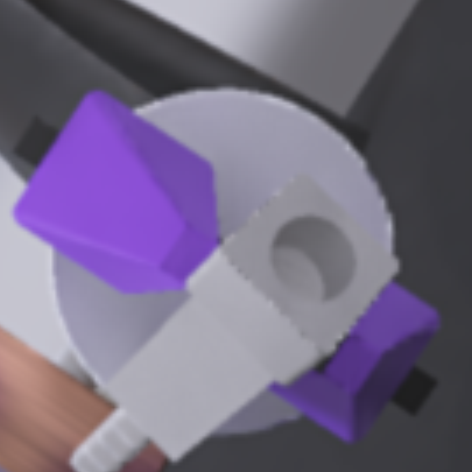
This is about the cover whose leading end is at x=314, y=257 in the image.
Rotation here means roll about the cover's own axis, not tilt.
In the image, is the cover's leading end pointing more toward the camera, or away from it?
Toward
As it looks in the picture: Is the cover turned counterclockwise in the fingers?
No
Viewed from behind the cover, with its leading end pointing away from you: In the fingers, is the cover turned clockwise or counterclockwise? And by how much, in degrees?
Counterclockwise, 16 degrees
